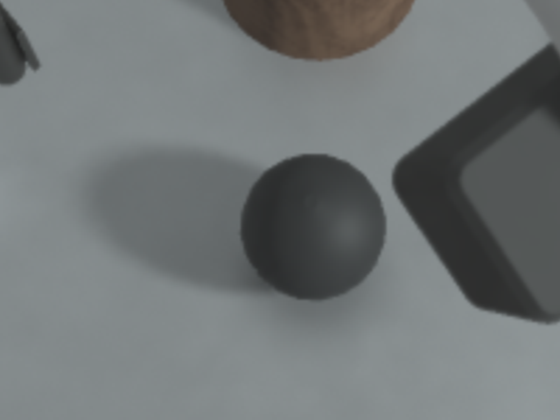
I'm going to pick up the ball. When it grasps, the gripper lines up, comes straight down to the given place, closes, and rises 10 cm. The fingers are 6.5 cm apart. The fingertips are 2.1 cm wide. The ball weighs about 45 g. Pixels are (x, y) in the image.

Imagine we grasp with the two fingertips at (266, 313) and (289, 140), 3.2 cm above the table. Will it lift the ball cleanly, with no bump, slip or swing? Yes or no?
Yes
